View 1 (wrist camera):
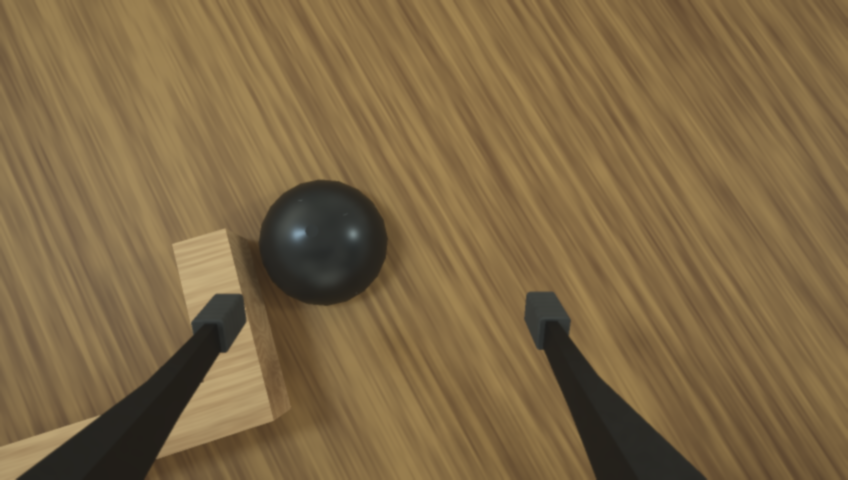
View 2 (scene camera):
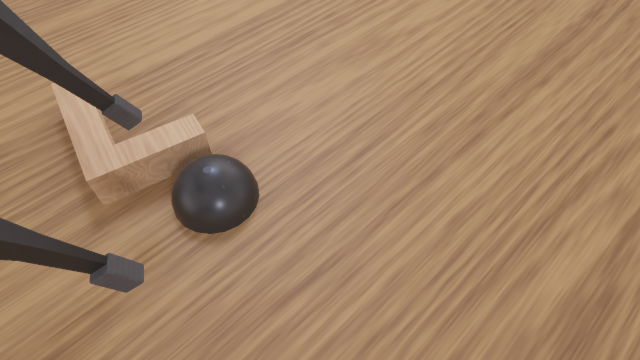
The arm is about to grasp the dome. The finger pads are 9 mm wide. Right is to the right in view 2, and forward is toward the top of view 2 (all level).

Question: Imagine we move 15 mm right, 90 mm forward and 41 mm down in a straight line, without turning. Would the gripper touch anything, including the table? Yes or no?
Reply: Yes
